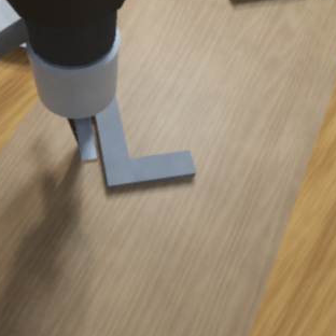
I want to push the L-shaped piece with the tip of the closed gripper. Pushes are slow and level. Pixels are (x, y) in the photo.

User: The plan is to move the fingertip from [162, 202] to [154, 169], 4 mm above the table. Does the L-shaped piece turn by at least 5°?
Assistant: Yes.
